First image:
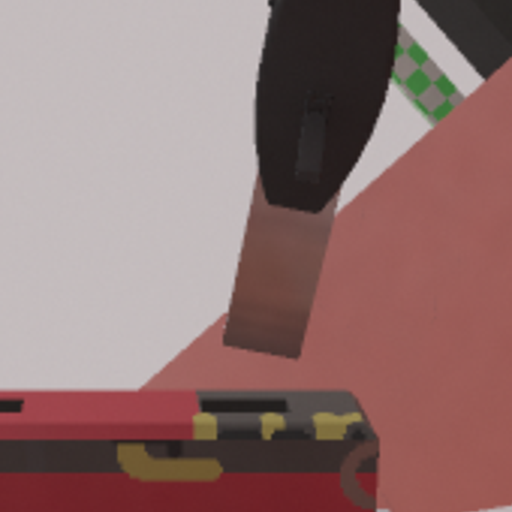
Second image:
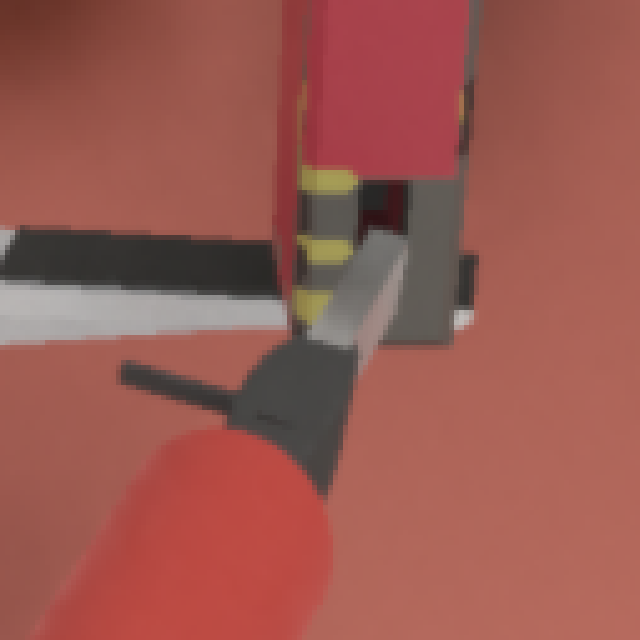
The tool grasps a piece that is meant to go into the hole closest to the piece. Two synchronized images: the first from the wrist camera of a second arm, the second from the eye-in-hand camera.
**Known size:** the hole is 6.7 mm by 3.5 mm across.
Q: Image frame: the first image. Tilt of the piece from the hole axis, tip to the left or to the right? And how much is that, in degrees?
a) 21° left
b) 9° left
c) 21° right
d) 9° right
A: b

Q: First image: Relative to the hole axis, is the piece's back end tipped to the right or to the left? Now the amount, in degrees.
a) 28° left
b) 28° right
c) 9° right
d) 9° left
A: c

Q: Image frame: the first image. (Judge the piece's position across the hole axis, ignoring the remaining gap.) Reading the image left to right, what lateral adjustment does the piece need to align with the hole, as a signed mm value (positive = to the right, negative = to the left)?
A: -1.1 mm

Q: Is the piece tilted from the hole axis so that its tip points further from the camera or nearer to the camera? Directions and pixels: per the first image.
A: Further

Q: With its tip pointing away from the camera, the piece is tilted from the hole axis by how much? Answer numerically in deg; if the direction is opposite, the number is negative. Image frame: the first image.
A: 20
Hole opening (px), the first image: (244, 406)
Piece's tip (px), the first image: (261, 343)
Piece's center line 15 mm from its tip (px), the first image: (301, 168)
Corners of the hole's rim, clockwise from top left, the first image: (199, 399), (286, 399), (291, 412), (202, 412)
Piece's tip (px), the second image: (384, 269)
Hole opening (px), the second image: (382, 227)
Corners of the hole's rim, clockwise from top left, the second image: (359, 180), (411, 180), (404, 272), (353, 272)
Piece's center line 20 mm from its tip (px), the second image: (297, 419)
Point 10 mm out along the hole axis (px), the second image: (398, 281)
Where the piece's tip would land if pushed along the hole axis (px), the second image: (376, 242)
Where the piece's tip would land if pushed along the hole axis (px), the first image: (259, 407)
